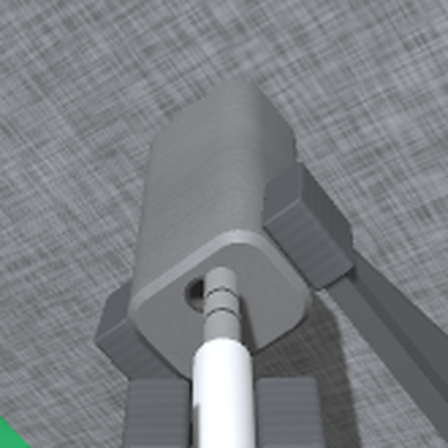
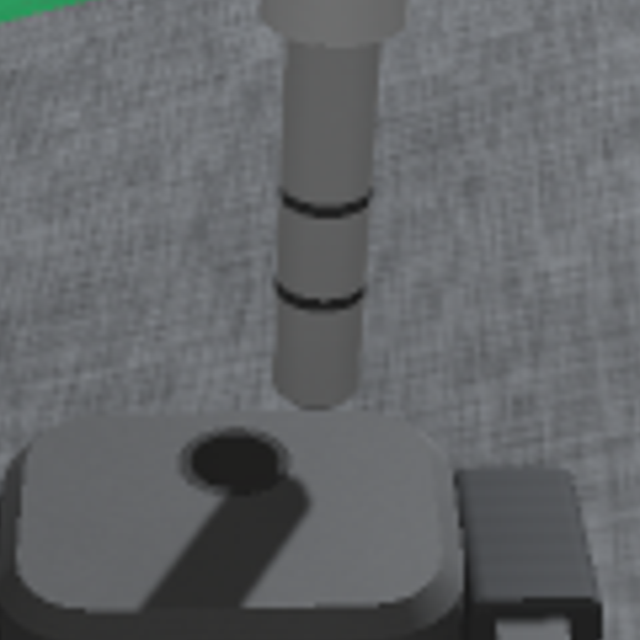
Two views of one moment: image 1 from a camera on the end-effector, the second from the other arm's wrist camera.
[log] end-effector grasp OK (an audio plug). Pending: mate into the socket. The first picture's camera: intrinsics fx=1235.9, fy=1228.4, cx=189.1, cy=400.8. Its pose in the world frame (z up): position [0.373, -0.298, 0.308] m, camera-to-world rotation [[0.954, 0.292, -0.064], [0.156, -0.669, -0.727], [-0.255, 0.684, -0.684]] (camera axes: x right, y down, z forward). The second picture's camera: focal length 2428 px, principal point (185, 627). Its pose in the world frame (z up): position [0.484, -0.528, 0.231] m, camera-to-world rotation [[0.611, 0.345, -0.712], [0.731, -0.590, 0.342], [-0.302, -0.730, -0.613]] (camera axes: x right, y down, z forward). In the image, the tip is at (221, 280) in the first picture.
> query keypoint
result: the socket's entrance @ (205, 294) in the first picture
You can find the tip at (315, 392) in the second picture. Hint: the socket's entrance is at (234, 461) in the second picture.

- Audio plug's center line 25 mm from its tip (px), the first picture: (222, 348)
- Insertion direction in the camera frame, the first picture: [0.03, -0.58, 0.81]
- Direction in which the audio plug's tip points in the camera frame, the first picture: [0.01, -0.55, 0.83]
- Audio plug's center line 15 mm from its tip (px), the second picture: (324, 213)
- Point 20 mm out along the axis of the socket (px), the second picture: (231, 227)
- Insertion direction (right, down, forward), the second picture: [0.02, 0.75, 0.66]
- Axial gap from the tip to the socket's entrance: 4 mm
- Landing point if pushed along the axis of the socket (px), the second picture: (314, 439)
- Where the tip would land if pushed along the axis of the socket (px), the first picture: (221, 269)
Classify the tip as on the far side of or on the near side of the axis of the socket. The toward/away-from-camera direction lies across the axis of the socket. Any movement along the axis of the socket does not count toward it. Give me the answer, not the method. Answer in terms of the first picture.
Near side
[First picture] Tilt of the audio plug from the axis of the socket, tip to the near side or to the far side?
Far side
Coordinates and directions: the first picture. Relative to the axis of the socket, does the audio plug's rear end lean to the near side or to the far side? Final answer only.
Near side
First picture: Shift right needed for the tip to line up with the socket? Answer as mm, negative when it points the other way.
-3
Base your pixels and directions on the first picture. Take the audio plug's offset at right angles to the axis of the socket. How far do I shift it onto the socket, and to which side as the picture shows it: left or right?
3 mm to the left
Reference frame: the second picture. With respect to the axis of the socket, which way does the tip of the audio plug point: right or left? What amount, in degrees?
1.8° left
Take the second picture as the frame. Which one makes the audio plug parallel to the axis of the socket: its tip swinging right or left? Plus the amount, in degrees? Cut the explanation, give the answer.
1.8° right
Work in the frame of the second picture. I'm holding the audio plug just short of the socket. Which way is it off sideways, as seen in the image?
Right.
